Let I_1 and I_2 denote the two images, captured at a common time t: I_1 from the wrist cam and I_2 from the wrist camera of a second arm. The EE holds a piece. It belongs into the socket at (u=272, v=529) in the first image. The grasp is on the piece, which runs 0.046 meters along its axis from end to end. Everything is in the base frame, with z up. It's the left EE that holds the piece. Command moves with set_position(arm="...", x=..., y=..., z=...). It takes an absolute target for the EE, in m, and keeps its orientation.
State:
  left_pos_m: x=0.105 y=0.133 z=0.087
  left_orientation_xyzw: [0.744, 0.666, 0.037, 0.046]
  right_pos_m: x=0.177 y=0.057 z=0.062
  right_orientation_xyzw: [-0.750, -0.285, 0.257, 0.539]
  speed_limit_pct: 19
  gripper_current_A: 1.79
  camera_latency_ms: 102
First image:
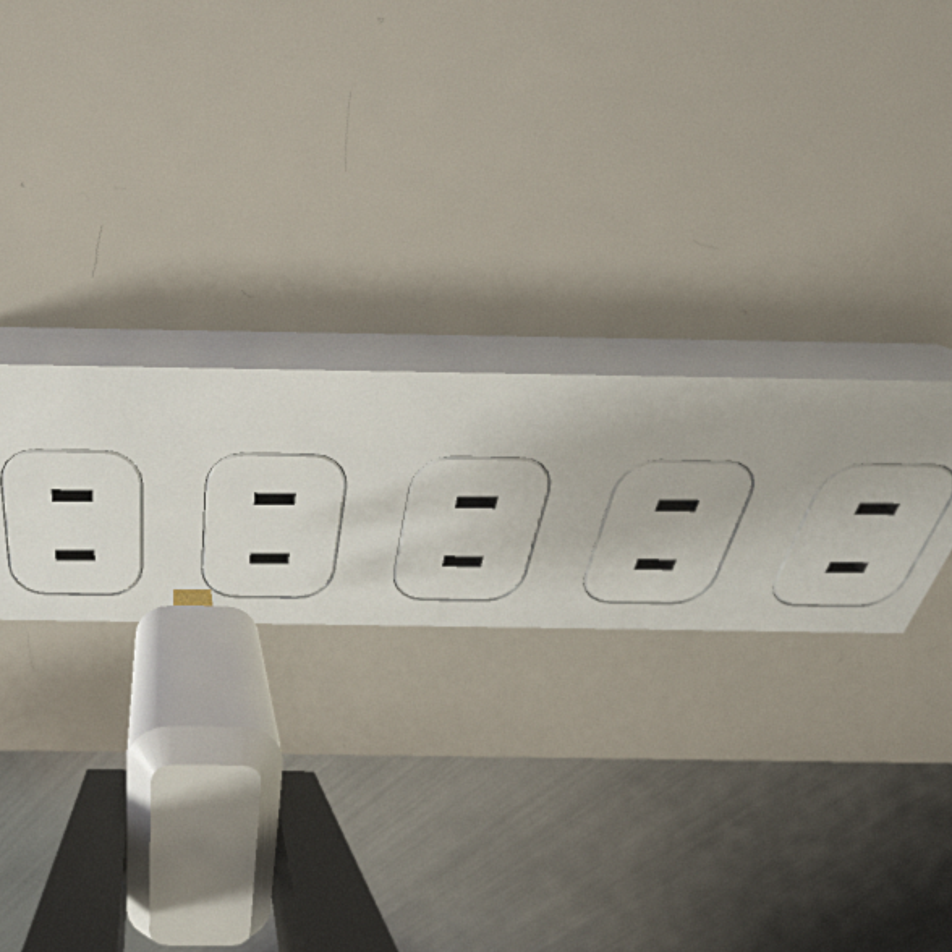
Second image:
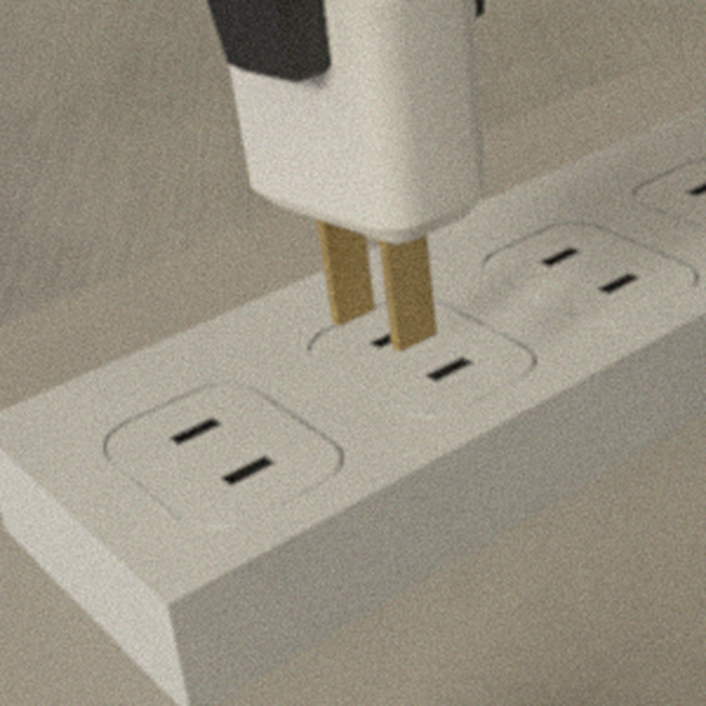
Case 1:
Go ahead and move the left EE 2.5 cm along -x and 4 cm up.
set_position(arm="left", x=0.080, y=0.133, z=0.127)
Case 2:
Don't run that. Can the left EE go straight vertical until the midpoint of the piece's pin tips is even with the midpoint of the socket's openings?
set_position(arm="left", x=0.105, y=0.133, z=0.073)
